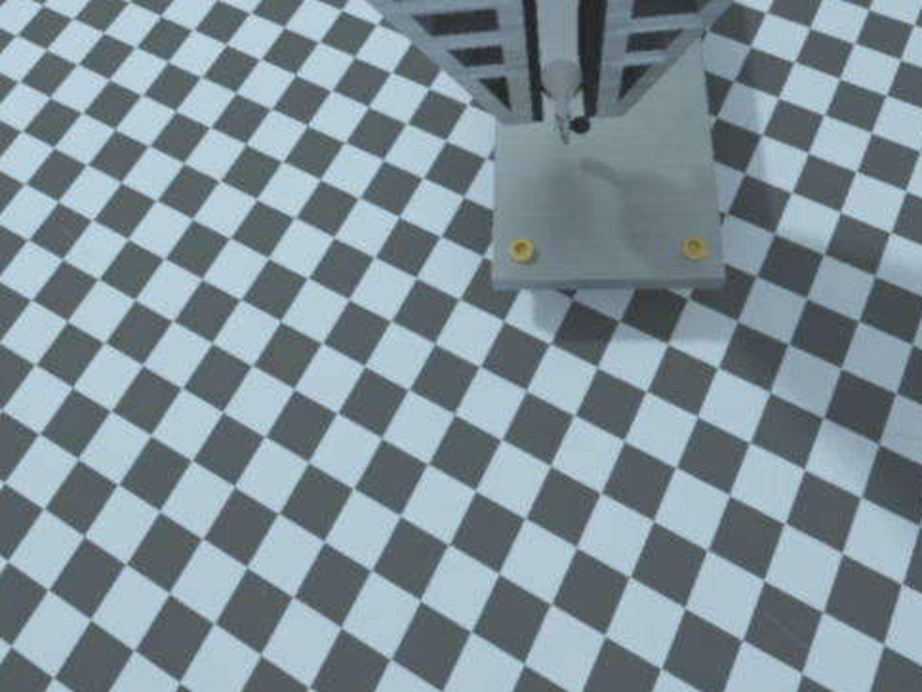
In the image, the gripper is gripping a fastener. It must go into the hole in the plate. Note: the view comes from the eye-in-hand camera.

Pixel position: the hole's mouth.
(580, 125)
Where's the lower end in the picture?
(563, 140)
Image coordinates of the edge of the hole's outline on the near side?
(580, 134)
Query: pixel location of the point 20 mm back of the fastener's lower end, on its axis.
(561, 83)
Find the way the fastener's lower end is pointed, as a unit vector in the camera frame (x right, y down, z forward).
[0.09, 0.45, 0.89]
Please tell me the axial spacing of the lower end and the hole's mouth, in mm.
4.8 mm
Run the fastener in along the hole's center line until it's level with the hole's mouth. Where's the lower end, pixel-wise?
(563, 151)
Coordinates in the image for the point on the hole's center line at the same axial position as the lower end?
(580, 112)
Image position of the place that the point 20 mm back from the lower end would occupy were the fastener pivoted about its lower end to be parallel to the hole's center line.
(561, 85)
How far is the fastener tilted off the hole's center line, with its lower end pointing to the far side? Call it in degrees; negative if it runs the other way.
-1
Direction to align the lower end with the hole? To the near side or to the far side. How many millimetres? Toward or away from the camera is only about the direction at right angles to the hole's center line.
Far side, 6.0 mm
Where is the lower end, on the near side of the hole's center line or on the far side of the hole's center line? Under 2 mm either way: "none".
Near side
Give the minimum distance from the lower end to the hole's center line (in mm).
6.9 mm
